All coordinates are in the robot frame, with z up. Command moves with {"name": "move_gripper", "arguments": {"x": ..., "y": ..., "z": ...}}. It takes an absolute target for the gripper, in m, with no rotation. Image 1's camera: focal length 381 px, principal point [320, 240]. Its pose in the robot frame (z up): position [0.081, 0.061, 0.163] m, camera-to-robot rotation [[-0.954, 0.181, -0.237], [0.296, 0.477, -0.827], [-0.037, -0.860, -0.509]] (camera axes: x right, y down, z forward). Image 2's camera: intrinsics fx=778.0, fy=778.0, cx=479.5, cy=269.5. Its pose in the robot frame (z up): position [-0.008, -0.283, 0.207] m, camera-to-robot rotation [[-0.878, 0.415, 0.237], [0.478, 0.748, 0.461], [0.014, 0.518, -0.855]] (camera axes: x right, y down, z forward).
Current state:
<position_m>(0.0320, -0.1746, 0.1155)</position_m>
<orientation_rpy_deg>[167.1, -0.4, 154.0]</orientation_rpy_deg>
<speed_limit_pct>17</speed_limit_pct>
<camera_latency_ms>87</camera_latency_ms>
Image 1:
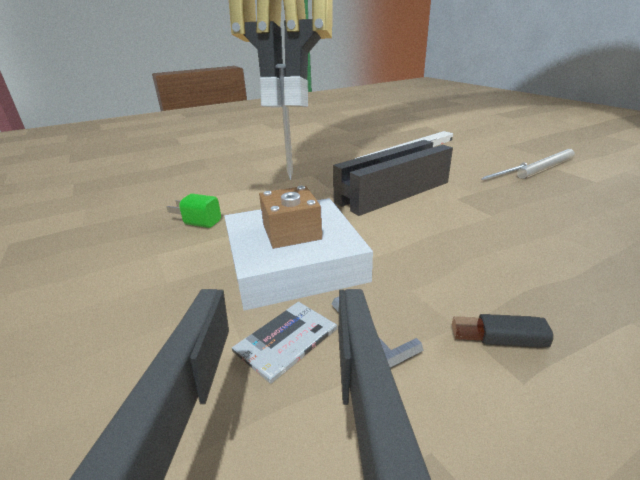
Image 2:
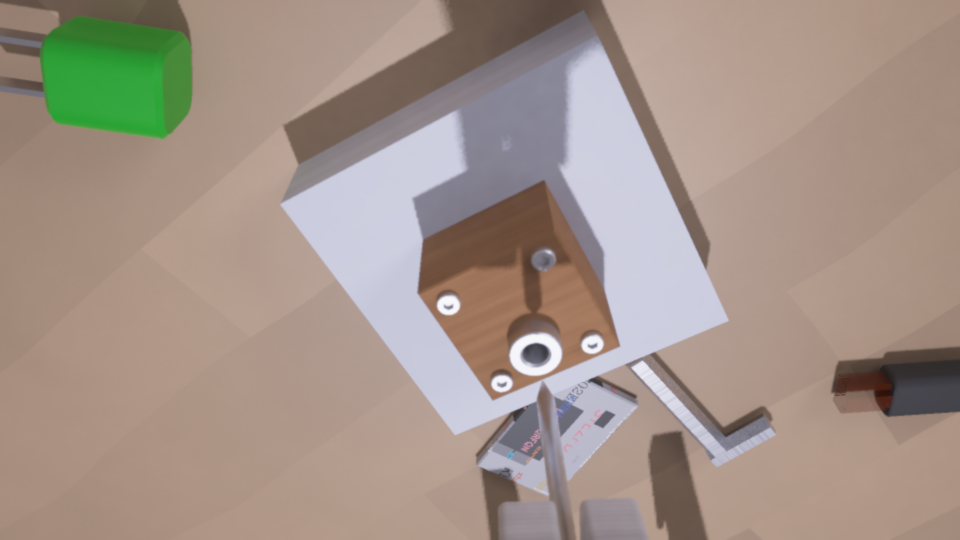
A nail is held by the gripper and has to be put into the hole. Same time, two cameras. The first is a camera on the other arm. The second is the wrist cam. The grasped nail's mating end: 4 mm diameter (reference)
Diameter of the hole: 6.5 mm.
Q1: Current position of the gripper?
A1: (0.0320, -0.1746, 0.1155)

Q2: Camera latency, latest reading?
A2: 87 ms

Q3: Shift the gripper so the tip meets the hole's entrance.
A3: {"name": "move_gripper", "arguments": {"x": 0.0331, "y": -0.1742, "z": 0.1044}}
